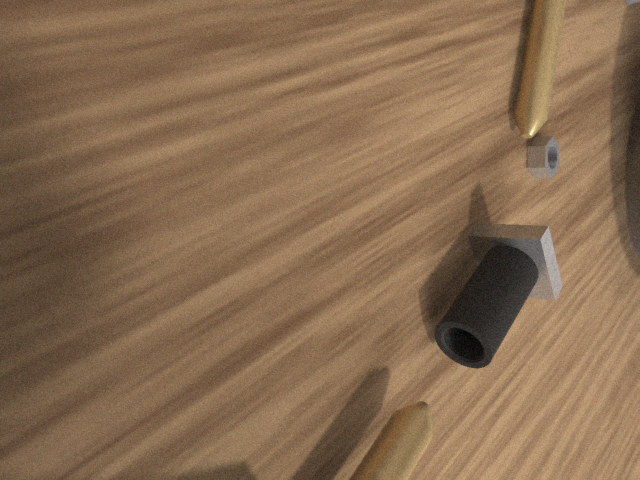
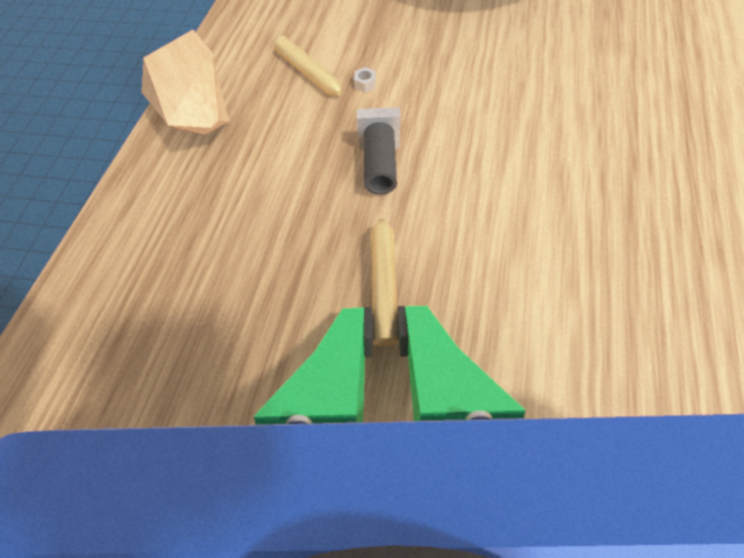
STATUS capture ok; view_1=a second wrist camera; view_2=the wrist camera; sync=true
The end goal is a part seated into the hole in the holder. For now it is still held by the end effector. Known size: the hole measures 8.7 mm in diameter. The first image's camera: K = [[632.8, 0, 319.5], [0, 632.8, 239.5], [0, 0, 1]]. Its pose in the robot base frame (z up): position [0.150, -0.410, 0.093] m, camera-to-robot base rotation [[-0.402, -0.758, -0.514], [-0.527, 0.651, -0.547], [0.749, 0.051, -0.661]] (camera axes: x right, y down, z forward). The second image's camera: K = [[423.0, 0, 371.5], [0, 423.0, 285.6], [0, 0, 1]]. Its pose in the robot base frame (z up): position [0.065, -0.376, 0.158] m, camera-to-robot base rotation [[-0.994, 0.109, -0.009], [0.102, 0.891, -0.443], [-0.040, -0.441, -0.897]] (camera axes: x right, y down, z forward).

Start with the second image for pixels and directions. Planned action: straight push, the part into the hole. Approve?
Yes. It's lined up and straight, so slide it straight in.
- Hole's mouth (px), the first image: (462, 345)
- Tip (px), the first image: (424, 406)
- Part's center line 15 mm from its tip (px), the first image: (384, 469)
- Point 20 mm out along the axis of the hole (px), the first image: (416, 419)
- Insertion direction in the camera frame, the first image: [0.56, -0.58, 0.59]
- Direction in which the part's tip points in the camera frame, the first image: [0.56, -0.58, 0.59]
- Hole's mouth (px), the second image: (380, 184)
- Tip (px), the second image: (381, 220)
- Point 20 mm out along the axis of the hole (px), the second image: (382, 228)
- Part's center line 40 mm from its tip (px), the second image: (385, 323)
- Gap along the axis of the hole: 16.8 mm
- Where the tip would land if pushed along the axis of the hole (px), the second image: (380, 184)
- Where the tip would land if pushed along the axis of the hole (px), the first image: (462, 345)
